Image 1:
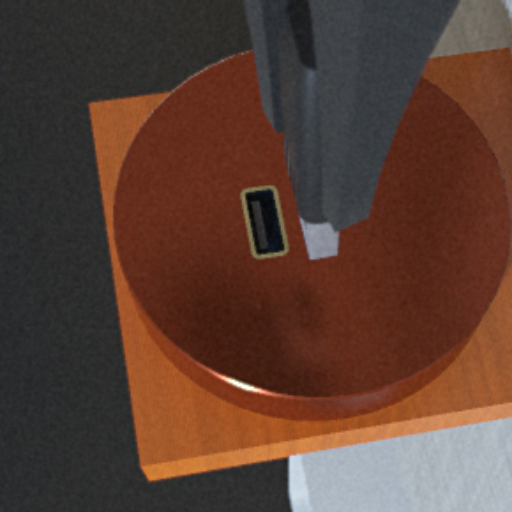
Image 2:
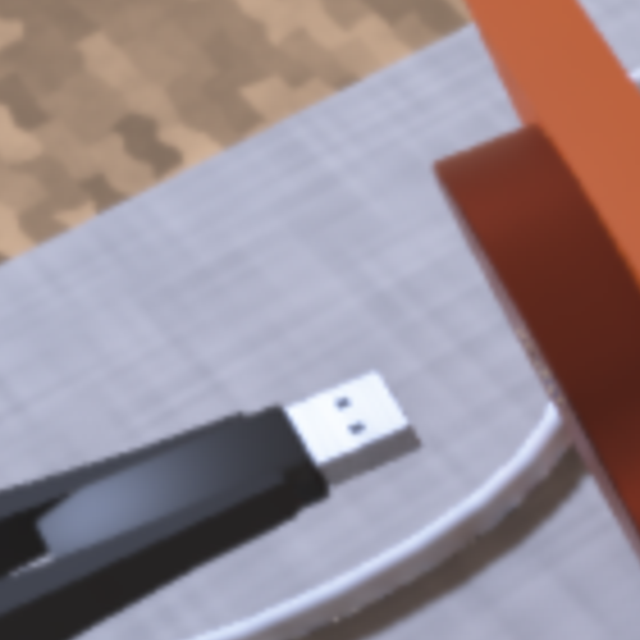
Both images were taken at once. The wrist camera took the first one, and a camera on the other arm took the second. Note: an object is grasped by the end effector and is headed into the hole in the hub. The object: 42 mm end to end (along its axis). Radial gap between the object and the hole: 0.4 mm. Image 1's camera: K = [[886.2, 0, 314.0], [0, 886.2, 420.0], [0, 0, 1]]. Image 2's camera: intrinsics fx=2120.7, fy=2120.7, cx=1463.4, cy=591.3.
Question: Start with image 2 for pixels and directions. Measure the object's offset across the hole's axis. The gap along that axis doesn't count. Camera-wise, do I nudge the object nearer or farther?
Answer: nearer
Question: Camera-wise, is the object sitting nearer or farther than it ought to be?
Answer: farther
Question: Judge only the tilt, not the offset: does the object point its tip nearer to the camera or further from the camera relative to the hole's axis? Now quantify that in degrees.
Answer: 3° further
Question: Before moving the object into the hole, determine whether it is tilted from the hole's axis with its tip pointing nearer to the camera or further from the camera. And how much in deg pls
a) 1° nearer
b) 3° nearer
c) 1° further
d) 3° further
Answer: d
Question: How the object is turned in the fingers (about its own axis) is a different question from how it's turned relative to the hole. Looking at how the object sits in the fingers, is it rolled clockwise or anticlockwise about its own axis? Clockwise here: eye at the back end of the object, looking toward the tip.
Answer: Clockwise
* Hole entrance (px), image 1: (264, 221)
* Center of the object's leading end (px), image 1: (316, 225)
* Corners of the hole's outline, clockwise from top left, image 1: (244, 192), (272, 188), (285, 251), (256, 255)
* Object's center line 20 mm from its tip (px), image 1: (316, 148)
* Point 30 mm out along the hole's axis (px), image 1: (263, 119)
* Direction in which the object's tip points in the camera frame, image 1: [0.00, 0.32, 0.95]
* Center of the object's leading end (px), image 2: (401, 408)
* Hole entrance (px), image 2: (543, 373)
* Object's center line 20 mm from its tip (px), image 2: (241, 477)
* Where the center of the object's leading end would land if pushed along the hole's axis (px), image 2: (530, 353)
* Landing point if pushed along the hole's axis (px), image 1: (311, 272)
